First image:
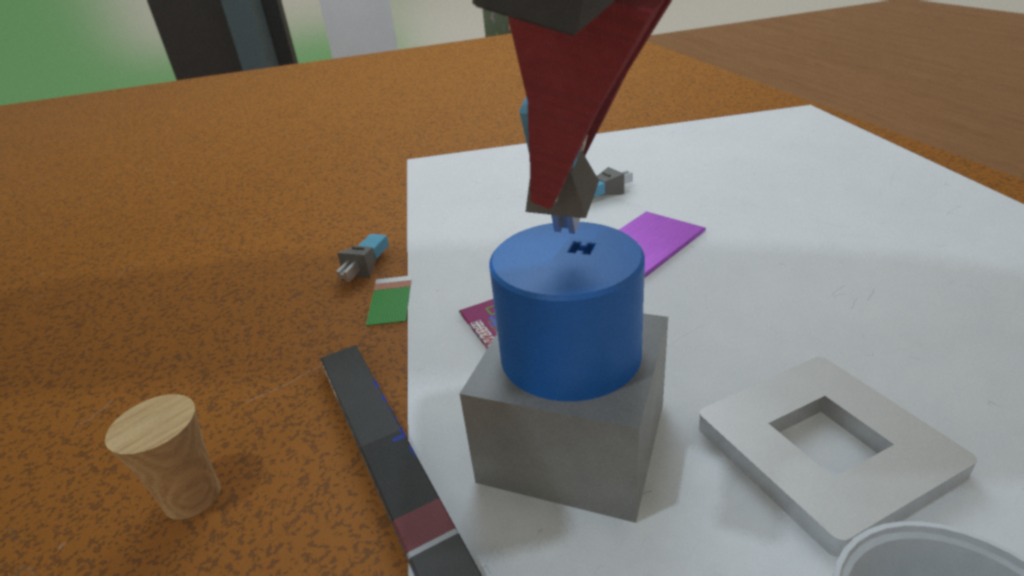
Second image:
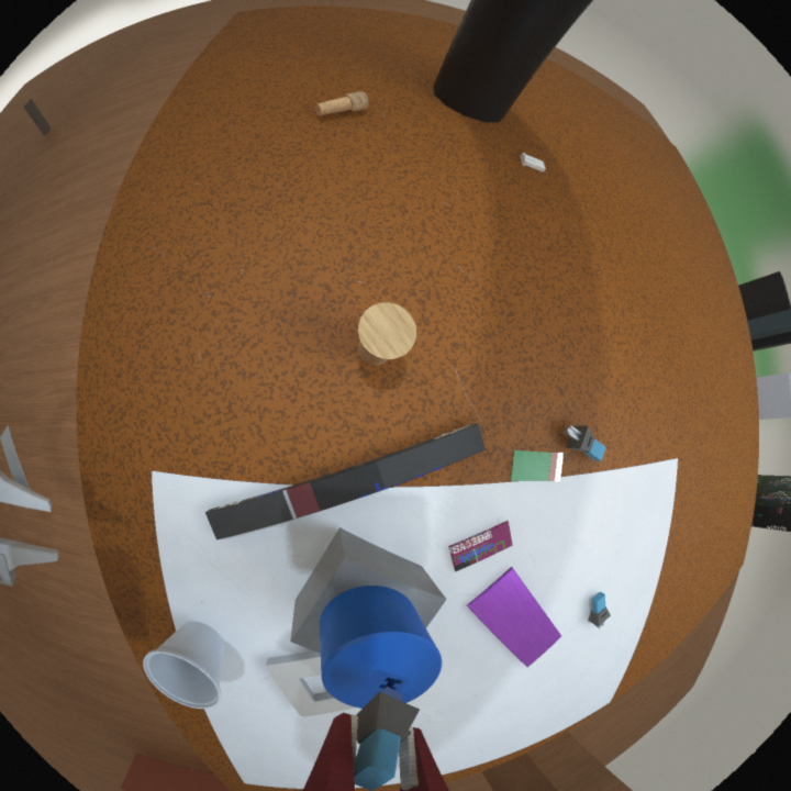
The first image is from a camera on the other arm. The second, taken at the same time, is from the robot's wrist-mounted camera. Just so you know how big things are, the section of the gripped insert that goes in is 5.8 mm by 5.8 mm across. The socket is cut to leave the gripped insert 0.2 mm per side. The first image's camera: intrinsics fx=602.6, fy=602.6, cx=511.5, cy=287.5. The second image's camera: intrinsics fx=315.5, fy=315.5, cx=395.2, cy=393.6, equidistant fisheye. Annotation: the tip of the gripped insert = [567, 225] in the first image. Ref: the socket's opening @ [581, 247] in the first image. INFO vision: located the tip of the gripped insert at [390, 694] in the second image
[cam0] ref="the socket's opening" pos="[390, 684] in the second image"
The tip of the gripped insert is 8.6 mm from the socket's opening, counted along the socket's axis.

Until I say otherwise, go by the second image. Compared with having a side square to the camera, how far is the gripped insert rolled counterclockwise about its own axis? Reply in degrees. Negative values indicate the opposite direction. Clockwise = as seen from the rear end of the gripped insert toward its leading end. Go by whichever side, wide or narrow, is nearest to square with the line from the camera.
-23

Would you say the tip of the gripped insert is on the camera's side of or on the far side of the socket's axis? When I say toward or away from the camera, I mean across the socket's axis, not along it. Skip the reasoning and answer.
Camera's side

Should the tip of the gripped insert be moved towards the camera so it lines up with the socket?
No

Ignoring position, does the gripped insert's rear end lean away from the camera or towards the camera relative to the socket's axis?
Towards

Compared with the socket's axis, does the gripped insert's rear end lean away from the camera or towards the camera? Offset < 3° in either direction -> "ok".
Towards

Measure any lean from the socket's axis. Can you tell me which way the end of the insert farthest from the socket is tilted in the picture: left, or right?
Left

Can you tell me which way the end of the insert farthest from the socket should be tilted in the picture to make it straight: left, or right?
Right
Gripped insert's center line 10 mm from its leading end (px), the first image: [562, 198]
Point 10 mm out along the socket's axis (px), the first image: [580, 215]
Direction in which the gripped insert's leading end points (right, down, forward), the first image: [0.19, 0.60, 0.78]
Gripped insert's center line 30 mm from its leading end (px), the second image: [376, 756]
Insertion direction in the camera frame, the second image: [-0.22, 0.09, 0.97]
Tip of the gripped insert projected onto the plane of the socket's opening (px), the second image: [385, 678]
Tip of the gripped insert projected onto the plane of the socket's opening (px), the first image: [568, 253]

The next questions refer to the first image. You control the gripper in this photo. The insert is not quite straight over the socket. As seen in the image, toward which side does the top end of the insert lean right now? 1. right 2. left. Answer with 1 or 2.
2

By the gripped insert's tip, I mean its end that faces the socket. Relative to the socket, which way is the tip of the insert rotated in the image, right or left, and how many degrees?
Right, 5 degrees
